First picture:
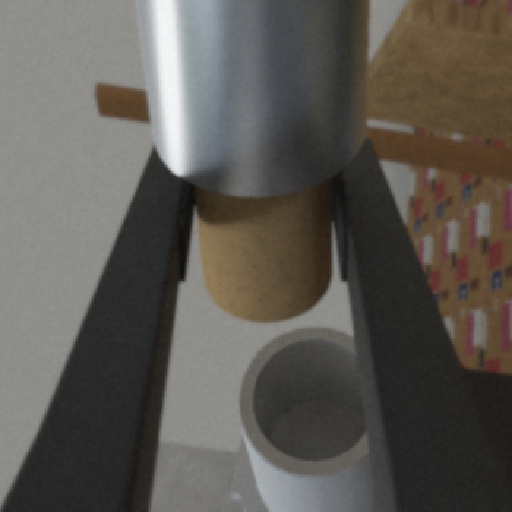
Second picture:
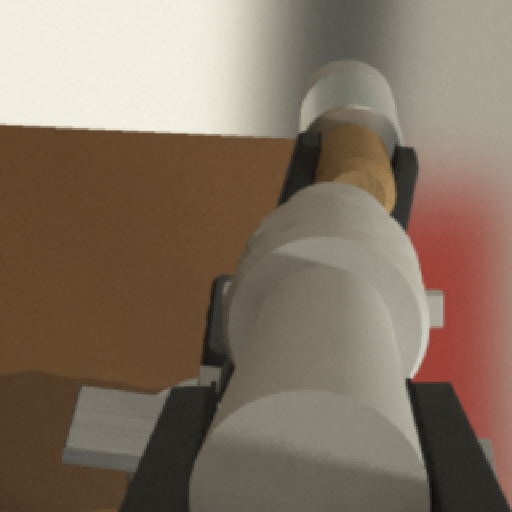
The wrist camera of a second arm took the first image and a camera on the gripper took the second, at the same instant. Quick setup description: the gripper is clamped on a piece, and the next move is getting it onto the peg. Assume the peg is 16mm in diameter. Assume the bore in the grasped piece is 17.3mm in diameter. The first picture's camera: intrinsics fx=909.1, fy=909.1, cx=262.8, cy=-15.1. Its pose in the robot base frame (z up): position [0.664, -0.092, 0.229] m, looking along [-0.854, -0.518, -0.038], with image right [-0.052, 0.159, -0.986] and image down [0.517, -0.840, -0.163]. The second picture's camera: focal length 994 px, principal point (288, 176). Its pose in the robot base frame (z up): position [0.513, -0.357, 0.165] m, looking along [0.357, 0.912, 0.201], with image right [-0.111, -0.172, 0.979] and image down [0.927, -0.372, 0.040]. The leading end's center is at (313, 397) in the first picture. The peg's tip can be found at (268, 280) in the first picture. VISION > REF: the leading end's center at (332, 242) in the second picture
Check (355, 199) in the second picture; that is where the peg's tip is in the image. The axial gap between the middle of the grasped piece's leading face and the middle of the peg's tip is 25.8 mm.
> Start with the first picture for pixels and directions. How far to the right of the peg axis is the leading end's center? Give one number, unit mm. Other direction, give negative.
+5.4
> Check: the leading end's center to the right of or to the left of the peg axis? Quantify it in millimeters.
5.4 mm right
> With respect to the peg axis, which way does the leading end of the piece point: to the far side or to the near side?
Near side
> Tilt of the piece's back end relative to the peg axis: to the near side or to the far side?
Far side
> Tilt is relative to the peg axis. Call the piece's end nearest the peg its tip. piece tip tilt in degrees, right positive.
-4
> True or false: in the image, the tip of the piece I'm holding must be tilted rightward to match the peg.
True
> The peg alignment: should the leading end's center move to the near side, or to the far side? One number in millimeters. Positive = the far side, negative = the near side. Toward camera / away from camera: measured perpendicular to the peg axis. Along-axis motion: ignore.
-1.5
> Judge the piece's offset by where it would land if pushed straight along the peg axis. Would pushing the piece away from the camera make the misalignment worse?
Yes
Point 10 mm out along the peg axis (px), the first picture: (271, 333)
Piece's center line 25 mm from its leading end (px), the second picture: (328, 287)
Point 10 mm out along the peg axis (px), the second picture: (357, 219)
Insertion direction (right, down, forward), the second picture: [0.03, -0.36, 0.93]
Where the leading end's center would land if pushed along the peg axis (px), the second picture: (330, 187)
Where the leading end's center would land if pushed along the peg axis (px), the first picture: (311, 269)
